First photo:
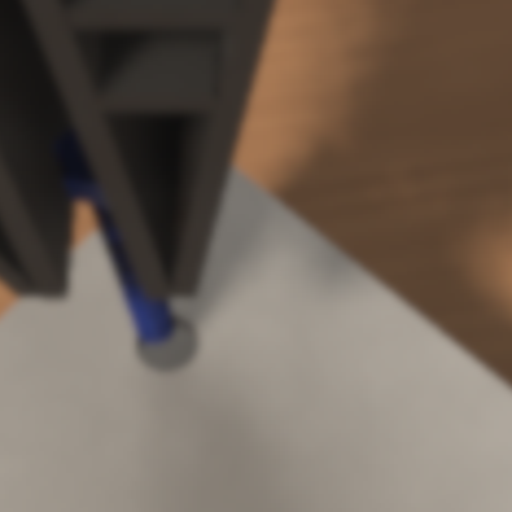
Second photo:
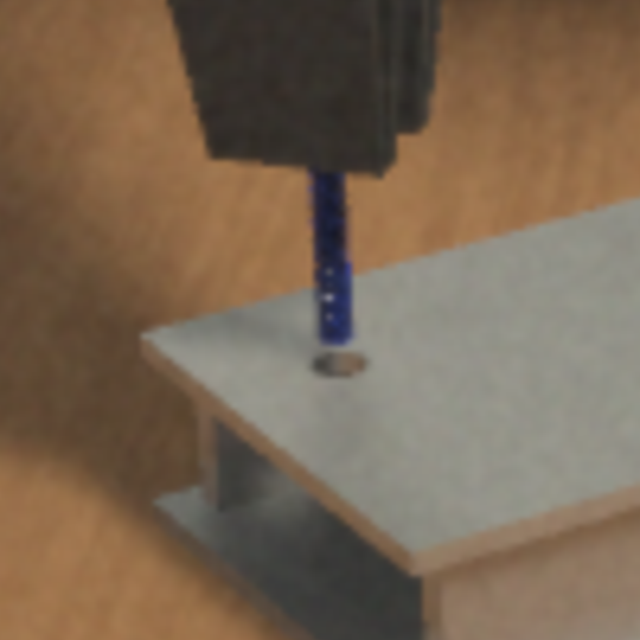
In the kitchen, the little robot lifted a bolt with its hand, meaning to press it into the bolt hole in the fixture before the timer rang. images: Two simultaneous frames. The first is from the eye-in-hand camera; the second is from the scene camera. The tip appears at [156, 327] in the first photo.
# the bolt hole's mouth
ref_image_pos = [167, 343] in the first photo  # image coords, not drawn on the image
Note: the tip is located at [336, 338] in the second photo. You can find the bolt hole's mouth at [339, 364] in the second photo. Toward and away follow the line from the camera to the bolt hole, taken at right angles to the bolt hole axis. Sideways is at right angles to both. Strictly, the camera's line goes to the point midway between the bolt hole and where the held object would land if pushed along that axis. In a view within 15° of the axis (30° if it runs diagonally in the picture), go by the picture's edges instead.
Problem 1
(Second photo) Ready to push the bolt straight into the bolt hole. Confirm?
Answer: Yes. It's lined up and straight, so slide it straight in.
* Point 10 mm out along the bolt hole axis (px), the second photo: [333, 249]
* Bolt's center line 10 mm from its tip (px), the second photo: [329, 221]
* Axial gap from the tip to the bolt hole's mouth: 3 mm
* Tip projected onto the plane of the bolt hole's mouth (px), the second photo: [337, 367]
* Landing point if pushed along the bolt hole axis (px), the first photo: [161, 343]
